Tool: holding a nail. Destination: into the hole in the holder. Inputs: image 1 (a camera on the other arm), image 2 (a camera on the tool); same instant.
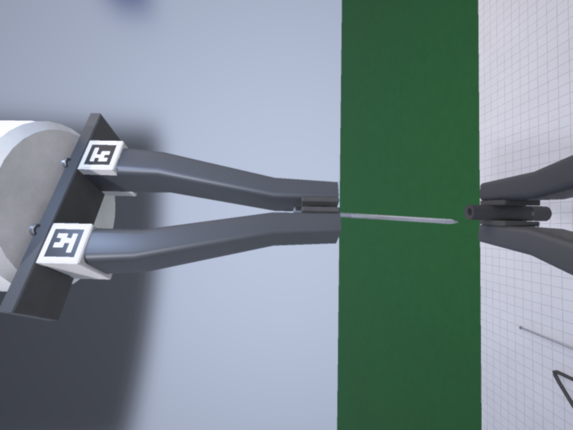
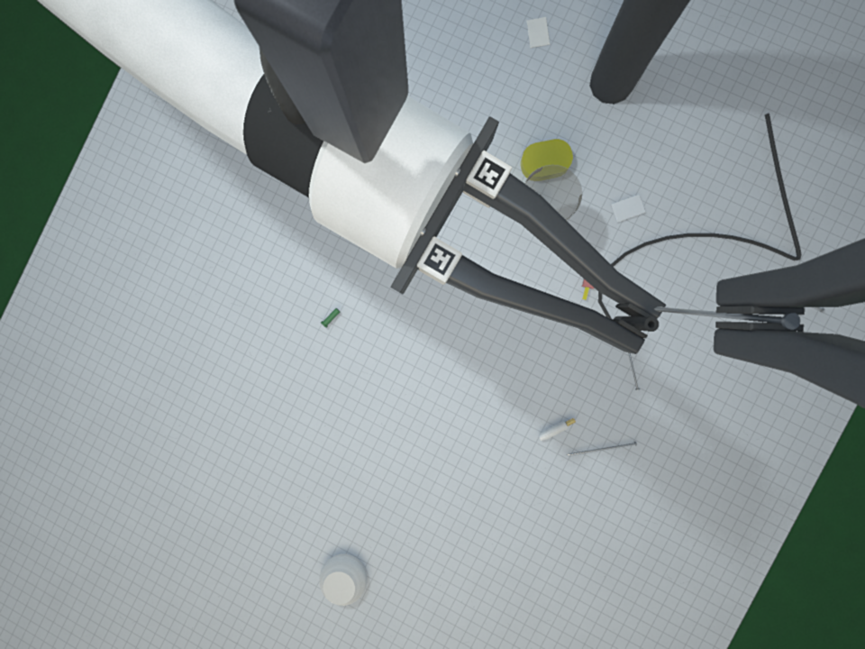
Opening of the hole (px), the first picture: (468, 212)
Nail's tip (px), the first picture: (458, 222)
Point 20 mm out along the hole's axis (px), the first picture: (427, 211)
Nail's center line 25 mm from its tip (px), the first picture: (403, 218)
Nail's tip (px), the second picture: (654, 308)
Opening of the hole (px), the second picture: (651, 324)
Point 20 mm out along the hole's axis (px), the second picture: (675, 326)
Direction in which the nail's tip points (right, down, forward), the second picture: [-0.01, -0.08, 1.00]
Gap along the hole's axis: 9.3 mm
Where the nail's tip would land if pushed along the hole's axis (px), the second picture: (644, 308)
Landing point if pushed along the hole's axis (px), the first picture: (478, 222)

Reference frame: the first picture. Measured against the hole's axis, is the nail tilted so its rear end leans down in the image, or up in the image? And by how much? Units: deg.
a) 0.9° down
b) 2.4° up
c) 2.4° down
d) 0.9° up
b

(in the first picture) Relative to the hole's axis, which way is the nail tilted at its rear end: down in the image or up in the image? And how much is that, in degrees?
2.4° up

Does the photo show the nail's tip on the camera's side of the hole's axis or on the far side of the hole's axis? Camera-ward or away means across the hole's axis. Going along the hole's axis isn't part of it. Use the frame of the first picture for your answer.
Camera's side

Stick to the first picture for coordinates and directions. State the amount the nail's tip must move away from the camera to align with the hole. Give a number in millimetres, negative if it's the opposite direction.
7.1

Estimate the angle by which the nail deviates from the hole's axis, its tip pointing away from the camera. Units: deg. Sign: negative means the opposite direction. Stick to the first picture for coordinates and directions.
-1.3
